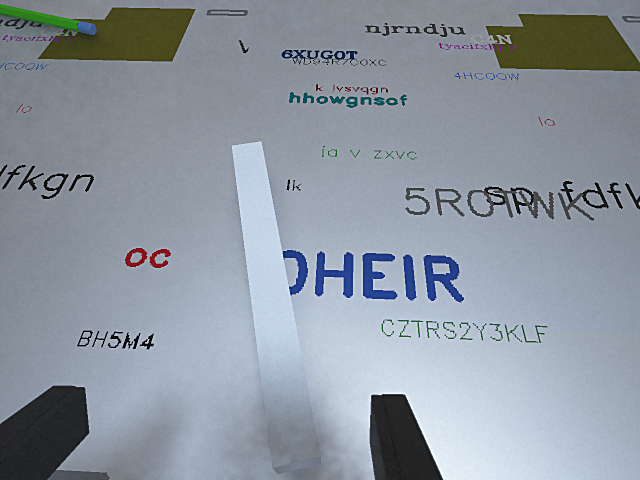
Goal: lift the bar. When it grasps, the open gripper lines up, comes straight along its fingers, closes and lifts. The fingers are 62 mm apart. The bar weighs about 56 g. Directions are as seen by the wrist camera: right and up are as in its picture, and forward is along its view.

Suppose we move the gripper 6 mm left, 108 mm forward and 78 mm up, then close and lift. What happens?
The fingers miss it, and close on air.

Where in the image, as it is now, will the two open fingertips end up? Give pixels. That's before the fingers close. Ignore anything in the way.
[201, 157] and [329, 159]

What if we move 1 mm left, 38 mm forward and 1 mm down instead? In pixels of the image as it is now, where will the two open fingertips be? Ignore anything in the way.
[154, 361] and [351, 366]

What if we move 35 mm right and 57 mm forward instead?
[275, 344] and [448, 348]

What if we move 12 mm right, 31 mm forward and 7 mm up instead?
[188, 343] and [398, 348]

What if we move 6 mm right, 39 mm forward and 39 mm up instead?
[178, 234] and [375, 238]

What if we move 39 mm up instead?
[88, 231] and [369, 236]

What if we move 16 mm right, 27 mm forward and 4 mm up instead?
[197, 357] and [414, 362]

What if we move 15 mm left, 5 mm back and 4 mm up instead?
[1, 400] and [298, 408]
